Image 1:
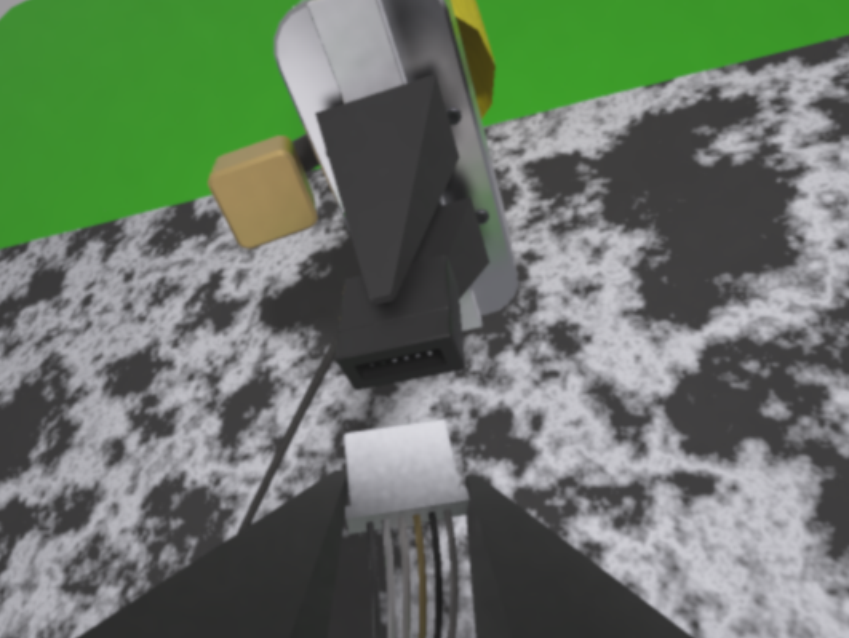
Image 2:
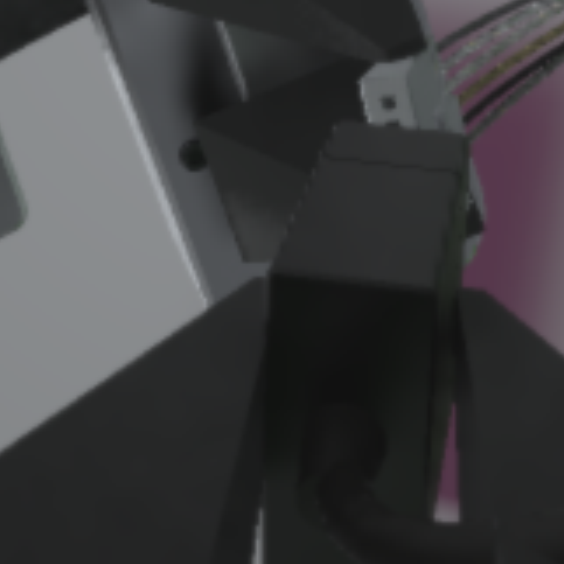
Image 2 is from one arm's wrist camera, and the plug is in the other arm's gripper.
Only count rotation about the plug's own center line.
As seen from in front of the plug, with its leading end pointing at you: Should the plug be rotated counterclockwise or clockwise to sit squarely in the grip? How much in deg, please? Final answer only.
counterclockwise, 2.5°

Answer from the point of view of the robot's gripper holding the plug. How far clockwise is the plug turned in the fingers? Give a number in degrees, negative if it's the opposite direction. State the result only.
-2.5
